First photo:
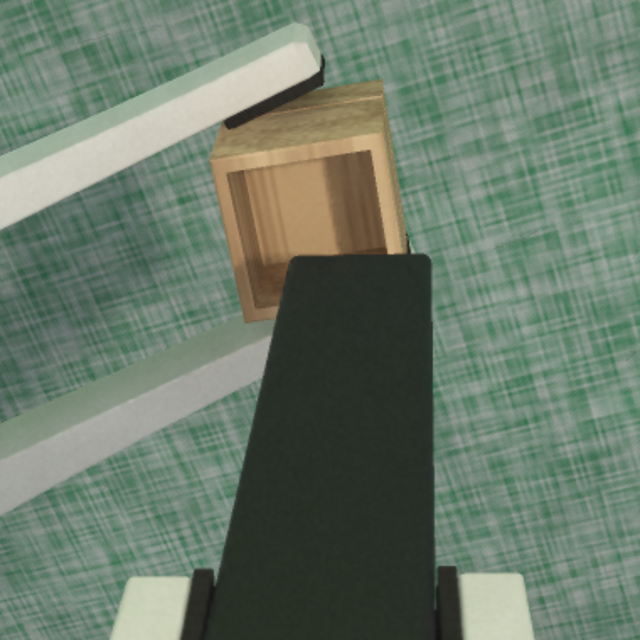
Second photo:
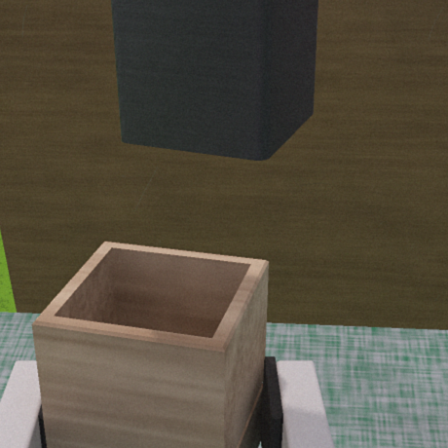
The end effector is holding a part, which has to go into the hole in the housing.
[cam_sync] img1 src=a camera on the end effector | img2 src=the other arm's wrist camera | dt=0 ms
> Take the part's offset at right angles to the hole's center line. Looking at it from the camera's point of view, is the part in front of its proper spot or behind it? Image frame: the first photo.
behind

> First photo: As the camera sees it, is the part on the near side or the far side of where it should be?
the far side

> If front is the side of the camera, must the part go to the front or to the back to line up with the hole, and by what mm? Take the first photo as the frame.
To the front, 5.4 mm.

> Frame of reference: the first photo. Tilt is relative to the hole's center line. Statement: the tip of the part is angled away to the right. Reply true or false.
true

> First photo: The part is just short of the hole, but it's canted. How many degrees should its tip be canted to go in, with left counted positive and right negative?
+2°

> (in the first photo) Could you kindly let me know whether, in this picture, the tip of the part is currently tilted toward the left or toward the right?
The tip is tilted toward the right.

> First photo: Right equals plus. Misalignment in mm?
8.3 mm

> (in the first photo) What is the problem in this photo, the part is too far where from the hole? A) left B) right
B

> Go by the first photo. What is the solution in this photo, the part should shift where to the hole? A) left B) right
A

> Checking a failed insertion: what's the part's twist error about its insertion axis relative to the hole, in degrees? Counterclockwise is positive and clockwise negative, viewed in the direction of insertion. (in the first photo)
-8°

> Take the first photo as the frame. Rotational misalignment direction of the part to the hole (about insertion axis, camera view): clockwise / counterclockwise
clockwise

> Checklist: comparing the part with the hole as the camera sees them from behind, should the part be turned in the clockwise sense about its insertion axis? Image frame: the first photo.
No
